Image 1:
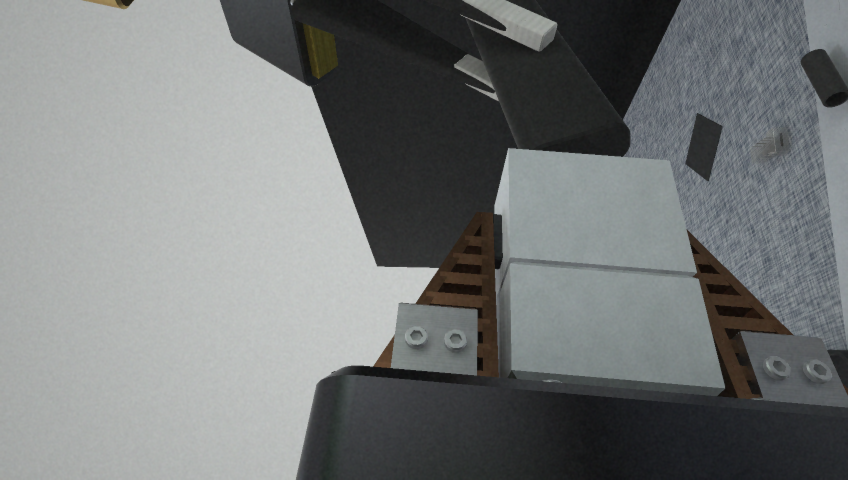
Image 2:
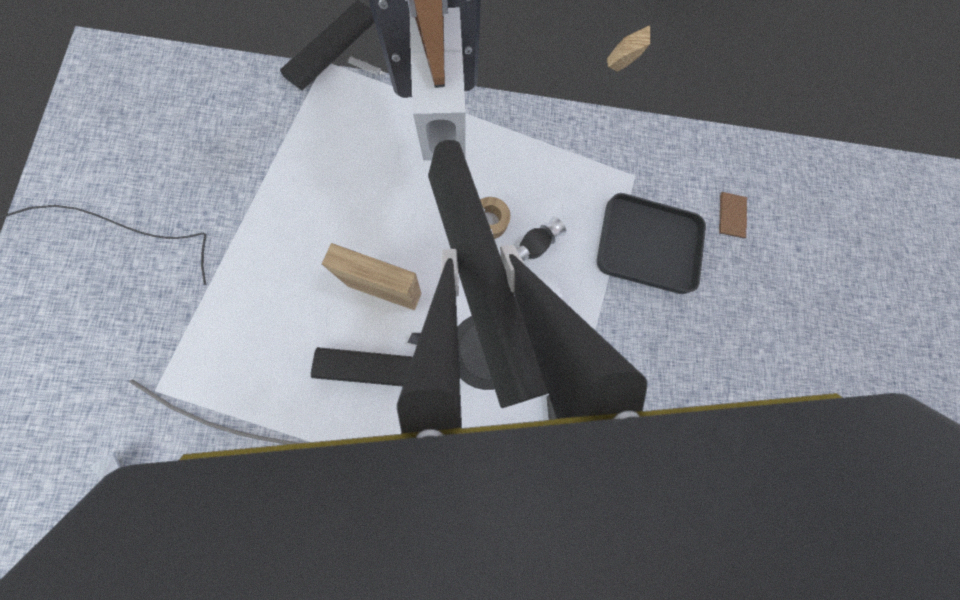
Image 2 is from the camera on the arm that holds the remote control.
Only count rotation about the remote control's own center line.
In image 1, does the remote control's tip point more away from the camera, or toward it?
toward
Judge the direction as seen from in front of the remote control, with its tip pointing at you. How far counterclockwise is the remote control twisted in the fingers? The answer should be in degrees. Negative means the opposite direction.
+17
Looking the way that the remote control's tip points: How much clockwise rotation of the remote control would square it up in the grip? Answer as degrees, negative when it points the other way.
-17
